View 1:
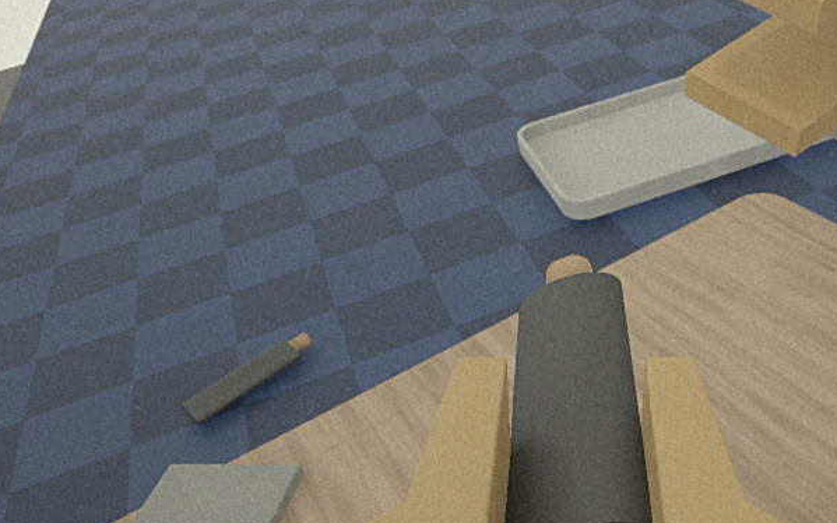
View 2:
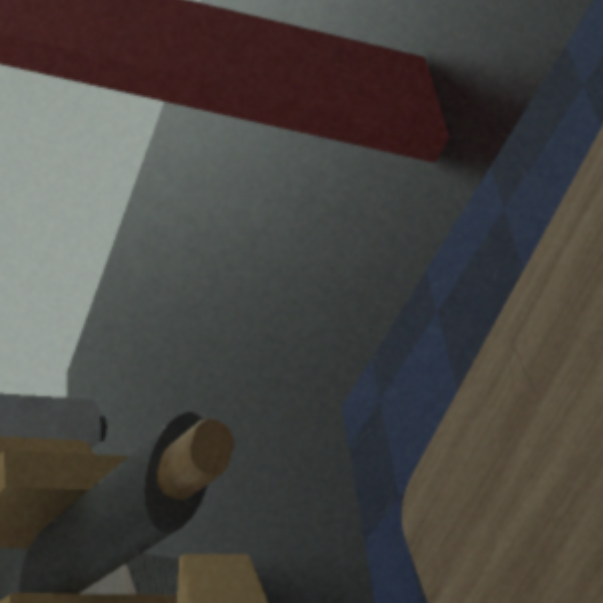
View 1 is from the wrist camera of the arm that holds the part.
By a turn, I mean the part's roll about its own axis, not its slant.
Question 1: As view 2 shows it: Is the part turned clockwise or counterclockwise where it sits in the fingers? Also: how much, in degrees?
Clockwise, 22 degrees
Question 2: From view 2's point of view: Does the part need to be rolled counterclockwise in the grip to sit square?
Yes
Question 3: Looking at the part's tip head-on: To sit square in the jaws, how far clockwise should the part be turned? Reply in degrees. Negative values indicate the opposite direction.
-22
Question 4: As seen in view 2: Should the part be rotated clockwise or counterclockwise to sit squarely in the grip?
Counterclockwise
